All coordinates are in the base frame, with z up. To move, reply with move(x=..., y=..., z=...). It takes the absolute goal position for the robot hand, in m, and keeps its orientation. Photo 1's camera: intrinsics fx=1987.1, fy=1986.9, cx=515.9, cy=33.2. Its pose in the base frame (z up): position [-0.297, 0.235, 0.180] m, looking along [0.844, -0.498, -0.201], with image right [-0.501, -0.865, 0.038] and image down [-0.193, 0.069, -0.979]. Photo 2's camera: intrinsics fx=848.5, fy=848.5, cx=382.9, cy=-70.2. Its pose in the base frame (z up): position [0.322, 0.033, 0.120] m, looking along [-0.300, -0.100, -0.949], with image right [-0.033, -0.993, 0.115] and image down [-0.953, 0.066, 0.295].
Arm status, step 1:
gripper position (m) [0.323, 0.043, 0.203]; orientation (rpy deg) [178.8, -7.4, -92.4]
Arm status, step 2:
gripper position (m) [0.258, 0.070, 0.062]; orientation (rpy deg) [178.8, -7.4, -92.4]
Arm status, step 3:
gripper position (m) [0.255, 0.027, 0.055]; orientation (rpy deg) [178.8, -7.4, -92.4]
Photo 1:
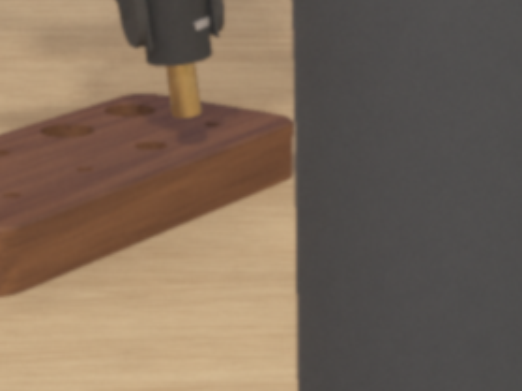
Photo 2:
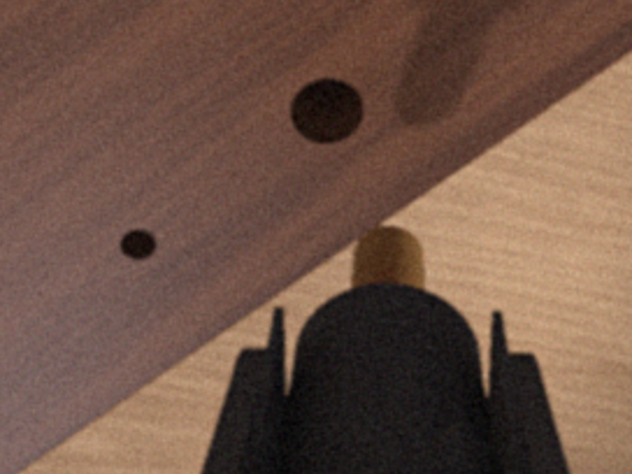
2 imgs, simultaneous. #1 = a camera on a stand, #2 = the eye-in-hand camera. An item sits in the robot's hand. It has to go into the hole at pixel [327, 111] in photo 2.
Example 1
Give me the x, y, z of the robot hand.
[0.255, 0.027, 0.055]
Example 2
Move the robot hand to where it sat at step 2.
move(x=0.258, y=0.070, z=0.062)
